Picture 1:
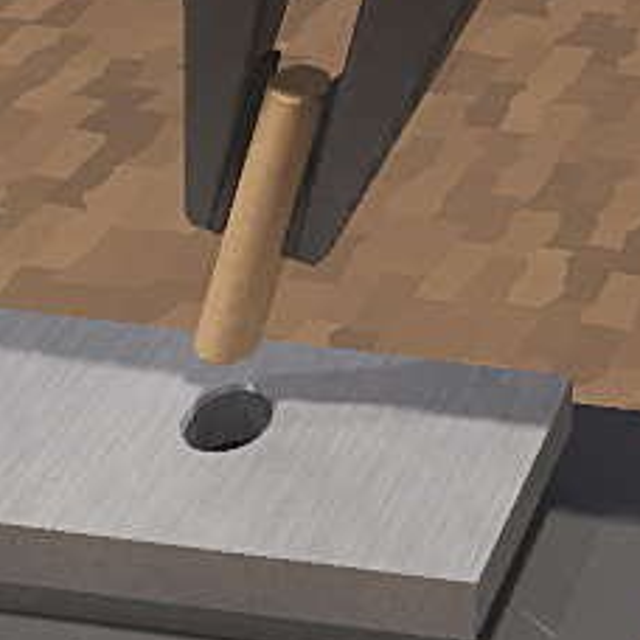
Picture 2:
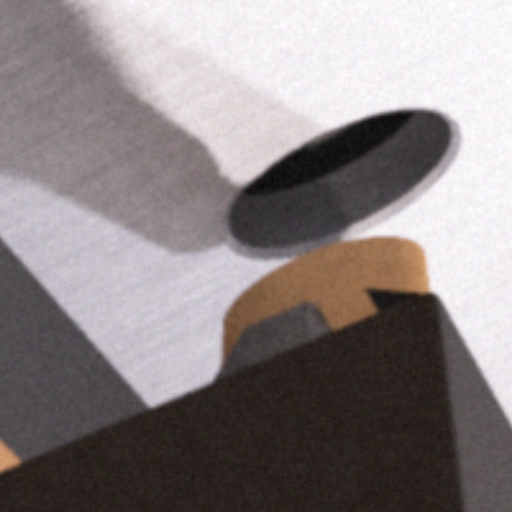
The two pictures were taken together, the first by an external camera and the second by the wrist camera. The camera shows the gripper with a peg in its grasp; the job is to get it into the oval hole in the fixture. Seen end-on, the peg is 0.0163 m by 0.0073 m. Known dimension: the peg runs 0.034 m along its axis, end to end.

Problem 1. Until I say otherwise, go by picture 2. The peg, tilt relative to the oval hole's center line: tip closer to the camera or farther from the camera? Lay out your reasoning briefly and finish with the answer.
Tip at [323, 290]
10 mm back along its center line: [326, 370]
If it were straight, that would be at [354, 385]
The difference has a component of 20.0 px closer to the camera
At about 9.9 px/mm, that's 20.0 / 9.9 = 2.0 mm
Its back end leans asin(2.0 / 10) = 12° that way, so its tip points farther from the camera
=> farther
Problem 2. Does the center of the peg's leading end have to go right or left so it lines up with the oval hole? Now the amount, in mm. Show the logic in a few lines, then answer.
Tip at [323, 290], oval hole at [341, 185]
Gap along the axis ≈ 7.7 mm
Pushed straight in, it lands at [301, 223]
Its miss has a component of 49.7 px left
Scale that way ≈ 13.2 px/mm
Offset = 49.7 / 13.2 = 3.8 mm
=> right, 3.8 mm
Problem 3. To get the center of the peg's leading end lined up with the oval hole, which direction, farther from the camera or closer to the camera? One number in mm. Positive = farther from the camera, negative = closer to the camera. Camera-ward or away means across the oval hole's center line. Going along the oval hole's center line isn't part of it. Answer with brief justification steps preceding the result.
Picture 2: tip at [323, 290], oval hole at [341, 185]
Picture 1: tip at [226, 343], oval hole at [229, 417]
Let g be the gap along the axis, d the offset away from picture 2's camera, and s the offset to the right in picture 2
s ≈ -3.8 mm
In picture 2 it looks 6.8 mm out along the axis: 0.66 g + 0.75 d + 0.02 s = 6.8
In picture 1 it looks -0.4 mm across the axis (right is positive): -0.89 d - 0.45 s = -0.4
Solving: g = 7.7 mm, d = 2.4 mm
=> -2.4
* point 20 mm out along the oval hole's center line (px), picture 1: [231, 263]
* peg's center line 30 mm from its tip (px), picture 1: [293, 114]
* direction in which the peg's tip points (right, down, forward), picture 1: [-0.29, 0.92, 0.27]
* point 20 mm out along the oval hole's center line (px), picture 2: [407, 370]
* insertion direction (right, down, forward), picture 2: [-0.20, -0.67, 0.72]
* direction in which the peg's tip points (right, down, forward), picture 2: [0.00, -0.56, 0.83]
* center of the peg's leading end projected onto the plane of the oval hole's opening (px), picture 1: [226, 401]
